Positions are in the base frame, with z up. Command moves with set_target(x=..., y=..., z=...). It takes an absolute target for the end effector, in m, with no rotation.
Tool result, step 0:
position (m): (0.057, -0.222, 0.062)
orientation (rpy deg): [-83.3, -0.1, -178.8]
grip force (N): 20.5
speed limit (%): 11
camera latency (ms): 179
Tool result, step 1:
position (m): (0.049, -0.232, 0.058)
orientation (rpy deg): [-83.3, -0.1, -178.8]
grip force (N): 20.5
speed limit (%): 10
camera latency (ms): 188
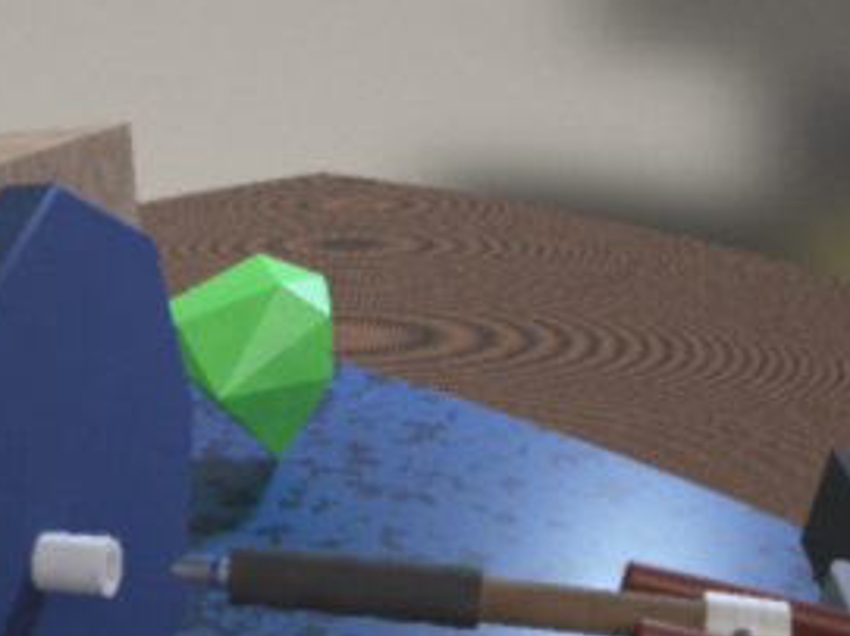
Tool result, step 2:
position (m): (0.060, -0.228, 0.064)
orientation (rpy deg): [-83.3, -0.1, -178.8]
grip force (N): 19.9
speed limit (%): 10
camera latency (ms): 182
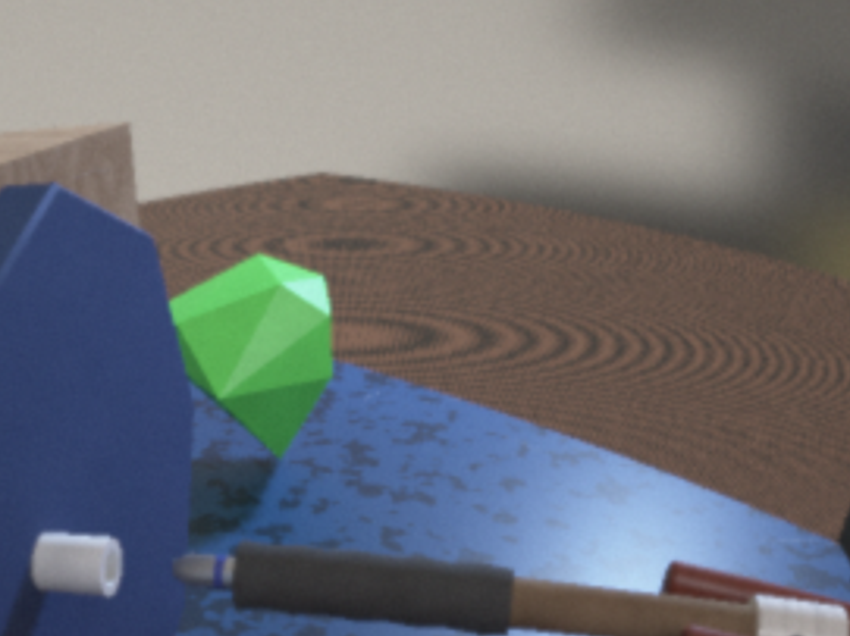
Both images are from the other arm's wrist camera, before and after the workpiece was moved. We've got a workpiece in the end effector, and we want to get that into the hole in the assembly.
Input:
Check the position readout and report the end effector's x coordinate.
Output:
0.060

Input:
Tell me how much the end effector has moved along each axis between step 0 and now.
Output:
(0.003, -0.006, 0.002)
